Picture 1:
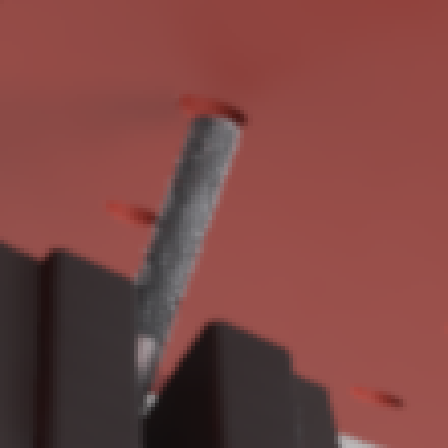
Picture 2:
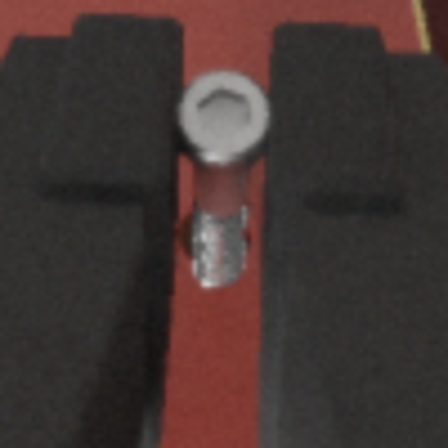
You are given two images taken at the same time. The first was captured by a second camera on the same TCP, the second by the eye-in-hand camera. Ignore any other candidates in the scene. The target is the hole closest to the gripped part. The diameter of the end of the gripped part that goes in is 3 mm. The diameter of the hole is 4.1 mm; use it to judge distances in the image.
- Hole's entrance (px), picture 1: (211, 111)
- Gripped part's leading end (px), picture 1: (216, 124)
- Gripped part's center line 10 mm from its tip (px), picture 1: (161, 282)
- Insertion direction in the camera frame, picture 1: [0.29, -0.91, 0.29]
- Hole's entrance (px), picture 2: (216, 232)
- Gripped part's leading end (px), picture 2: (217, 263)
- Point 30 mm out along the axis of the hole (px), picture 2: (200, 39)
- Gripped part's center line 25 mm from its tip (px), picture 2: (224, 115)
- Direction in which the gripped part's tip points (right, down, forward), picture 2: [-0.01, 0.37, 0.93]
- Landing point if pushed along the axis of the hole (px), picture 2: (218, 271)
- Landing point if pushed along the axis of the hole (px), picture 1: (224, 101)

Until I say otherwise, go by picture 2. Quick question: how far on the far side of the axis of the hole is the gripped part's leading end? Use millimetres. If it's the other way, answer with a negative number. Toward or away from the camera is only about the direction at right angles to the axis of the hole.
-2

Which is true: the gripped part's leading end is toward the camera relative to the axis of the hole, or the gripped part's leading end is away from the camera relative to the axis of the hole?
Toward

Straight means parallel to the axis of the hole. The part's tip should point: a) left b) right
b

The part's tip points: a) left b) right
a

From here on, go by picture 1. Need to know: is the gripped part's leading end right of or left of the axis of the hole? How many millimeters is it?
Right, 1 mm

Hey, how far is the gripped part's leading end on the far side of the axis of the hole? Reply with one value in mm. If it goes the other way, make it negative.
-2

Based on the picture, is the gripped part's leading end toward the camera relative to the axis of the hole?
Yes

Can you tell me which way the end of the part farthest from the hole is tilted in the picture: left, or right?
Left

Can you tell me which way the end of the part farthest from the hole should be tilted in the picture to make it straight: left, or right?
Right
